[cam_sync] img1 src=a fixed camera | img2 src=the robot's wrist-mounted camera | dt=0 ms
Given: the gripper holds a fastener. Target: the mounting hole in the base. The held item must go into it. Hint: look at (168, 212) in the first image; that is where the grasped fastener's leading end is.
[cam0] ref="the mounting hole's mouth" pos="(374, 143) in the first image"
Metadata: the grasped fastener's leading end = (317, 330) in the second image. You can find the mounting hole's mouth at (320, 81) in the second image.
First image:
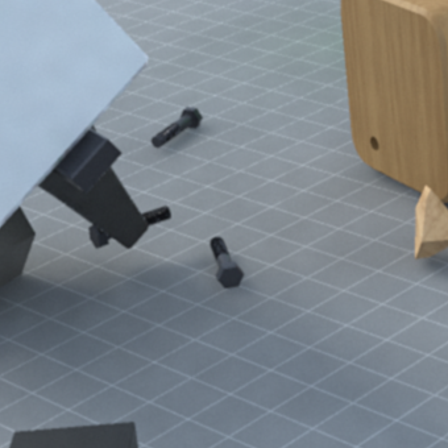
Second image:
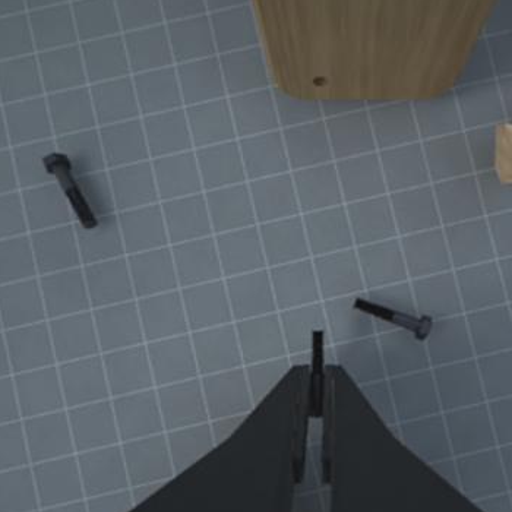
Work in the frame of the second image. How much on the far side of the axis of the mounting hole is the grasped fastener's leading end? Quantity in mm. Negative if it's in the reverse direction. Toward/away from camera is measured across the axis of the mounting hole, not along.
0.1

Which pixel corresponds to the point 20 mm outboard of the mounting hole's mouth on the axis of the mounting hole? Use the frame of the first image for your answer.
(316, 163)

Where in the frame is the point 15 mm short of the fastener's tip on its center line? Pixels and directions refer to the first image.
(118, 228)

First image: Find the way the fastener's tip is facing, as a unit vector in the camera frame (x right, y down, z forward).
[0.81, -0.27, 0.52]

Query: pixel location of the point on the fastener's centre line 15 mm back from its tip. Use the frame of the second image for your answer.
(317, 388)

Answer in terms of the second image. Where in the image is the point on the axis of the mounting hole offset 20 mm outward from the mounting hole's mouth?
(320, 154)

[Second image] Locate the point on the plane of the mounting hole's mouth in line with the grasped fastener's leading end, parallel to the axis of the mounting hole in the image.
(318, 81)

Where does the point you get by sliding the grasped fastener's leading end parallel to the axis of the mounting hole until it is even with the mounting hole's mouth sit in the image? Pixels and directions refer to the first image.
(373, 143)
